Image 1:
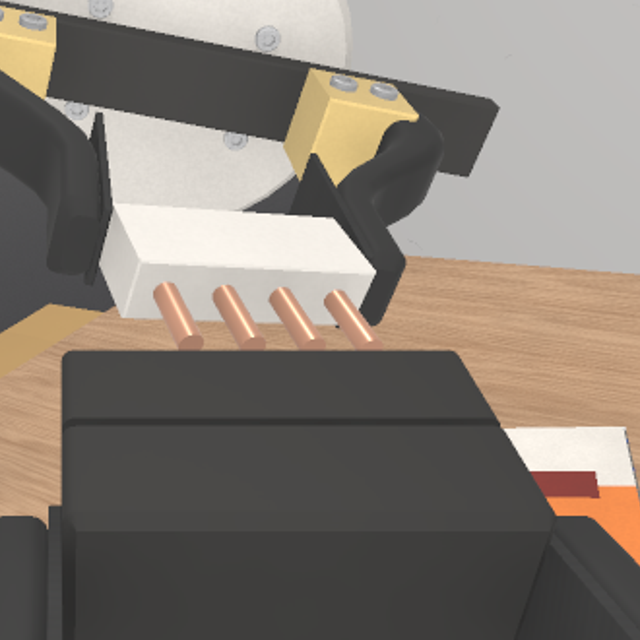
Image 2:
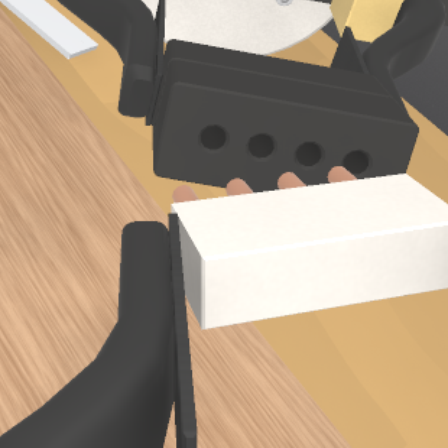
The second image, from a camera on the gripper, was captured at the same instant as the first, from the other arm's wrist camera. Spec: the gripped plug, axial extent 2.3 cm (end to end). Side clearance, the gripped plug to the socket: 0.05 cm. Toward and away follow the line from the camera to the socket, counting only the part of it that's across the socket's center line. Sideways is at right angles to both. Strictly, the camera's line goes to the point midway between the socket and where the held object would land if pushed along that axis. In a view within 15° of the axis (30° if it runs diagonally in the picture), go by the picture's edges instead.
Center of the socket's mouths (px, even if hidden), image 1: [252, 413]
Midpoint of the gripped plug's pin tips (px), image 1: [283, 347]
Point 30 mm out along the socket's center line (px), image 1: [213, 269]
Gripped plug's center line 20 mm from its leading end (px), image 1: [225, 251]
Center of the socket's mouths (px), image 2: [285, 151]
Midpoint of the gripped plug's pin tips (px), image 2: [262, 185]
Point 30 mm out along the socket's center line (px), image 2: [332, 262]
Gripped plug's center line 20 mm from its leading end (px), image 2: [325, 257]
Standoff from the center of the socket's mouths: 0.0124 m
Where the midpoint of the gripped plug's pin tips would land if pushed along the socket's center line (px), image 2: [249, 147]
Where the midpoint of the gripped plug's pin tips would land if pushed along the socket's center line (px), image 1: [307, 415]
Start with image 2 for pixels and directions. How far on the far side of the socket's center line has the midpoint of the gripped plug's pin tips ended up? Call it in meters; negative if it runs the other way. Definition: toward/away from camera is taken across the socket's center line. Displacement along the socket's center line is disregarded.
-0.0029
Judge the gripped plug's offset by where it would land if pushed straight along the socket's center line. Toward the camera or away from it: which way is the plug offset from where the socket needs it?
Toward
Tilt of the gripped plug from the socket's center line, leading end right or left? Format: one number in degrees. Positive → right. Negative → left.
-13.3
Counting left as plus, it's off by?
5.2 mm
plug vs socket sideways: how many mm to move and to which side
5.2 mm, right
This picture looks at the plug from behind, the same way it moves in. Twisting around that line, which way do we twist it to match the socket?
Clockwise.
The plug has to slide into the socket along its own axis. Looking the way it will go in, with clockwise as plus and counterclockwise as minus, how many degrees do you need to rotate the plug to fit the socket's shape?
+11.5°
